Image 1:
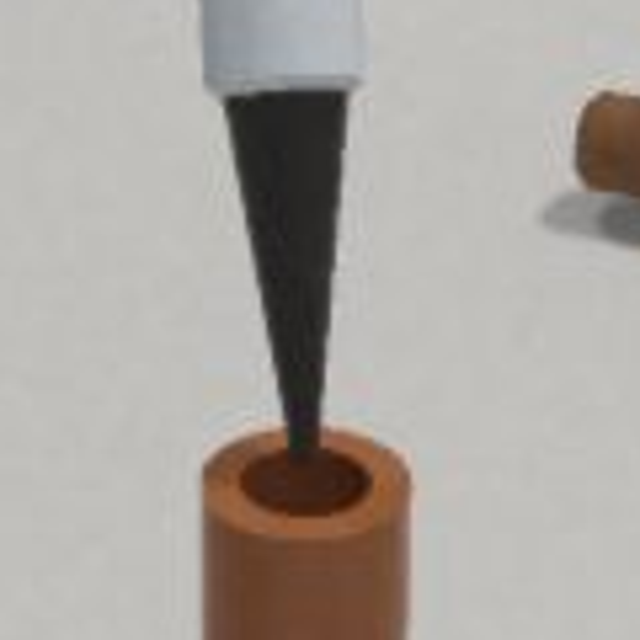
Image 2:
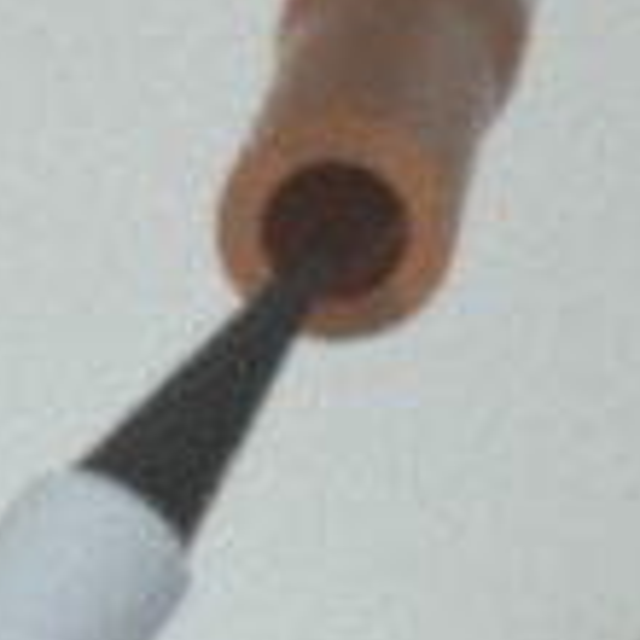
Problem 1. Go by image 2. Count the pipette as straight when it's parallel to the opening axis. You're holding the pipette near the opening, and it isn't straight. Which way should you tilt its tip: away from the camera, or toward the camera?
away

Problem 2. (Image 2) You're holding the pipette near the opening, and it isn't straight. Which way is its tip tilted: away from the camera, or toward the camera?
toward

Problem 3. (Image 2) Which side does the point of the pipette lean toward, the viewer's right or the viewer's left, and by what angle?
The viewer's right, 15°

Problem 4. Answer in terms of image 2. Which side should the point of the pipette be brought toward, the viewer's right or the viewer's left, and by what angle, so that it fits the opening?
The viewer's left, 15°
